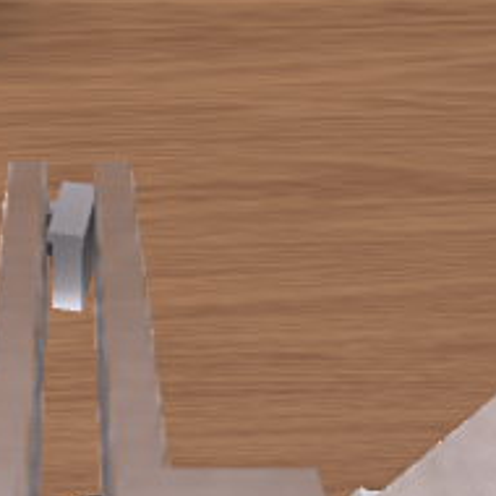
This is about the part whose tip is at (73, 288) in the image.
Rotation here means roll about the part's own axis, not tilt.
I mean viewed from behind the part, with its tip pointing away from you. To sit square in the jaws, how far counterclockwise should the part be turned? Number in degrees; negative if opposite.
11
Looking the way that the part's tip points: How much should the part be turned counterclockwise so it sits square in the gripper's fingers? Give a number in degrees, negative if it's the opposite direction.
11
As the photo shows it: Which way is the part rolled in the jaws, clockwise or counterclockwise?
Clockwise
